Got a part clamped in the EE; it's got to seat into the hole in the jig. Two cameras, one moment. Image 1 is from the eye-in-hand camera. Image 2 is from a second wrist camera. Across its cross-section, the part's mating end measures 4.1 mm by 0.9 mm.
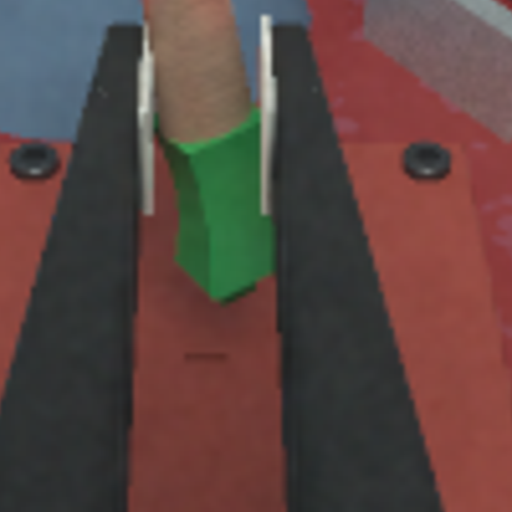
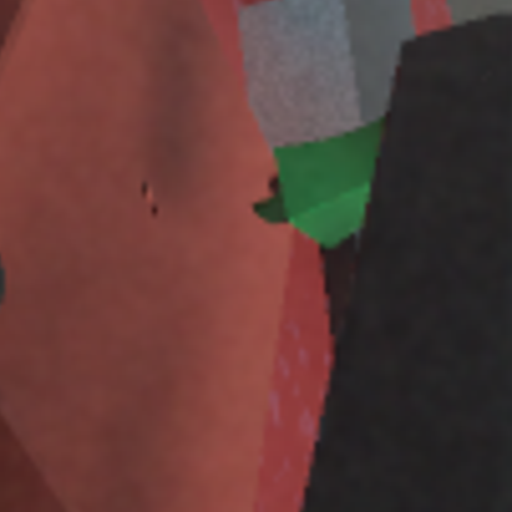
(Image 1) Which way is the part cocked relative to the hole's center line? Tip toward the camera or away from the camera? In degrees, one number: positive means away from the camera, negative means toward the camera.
-1
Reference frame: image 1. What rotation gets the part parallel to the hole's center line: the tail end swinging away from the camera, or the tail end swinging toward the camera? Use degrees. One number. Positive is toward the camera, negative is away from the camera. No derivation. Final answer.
+1
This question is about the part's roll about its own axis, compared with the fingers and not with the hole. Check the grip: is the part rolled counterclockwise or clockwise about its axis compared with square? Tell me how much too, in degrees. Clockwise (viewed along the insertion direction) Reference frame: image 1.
Unclear from this view: somewhere between 24 degrees counterclockwise and 71 degrees counterclockwise. A closer look or another angle would help.
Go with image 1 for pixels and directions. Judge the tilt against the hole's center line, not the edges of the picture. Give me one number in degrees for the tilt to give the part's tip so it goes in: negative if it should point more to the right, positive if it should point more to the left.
+8°
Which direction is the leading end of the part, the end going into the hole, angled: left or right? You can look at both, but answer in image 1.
right
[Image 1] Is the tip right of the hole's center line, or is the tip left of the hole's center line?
Right
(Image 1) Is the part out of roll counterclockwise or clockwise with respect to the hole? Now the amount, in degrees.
Unclear from this view: somewhere between 11 degrees counterclockwise and 58 degrees counterclockwise. A closer look or another angle would help.
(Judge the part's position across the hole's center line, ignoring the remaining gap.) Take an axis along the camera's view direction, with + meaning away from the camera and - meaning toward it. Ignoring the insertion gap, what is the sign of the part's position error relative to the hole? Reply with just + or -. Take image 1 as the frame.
-
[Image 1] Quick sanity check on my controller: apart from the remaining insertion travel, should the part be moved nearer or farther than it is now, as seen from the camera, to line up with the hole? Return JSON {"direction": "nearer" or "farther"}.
{"direction": "farther"}
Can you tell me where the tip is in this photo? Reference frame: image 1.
x=238, y=296
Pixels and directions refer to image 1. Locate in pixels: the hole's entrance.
x=206, y=356
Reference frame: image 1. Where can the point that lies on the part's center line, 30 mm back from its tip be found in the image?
x=194, y=50
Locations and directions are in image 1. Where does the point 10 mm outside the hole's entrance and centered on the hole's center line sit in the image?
x=206, y=287
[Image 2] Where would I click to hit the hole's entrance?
x=148, y=198
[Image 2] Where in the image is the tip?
x=261, y=215
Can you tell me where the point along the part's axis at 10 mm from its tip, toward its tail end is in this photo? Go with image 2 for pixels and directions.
x=350, y=179
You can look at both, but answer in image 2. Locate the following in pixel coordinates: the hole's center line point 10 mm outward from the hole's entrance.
x=239, y=174
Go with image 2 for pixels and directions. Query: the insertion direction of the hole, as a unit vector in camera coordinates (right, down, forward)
[-0.95, 0.26, 0.16]
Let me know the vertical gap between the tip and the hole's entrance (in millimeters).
11.5 mm
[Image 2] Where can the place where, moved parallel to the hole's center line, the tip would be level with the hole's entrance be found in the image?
x=156, y=241
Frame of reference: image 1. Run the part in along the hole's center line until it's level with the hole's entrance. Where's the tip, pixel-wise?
x=237, y=376
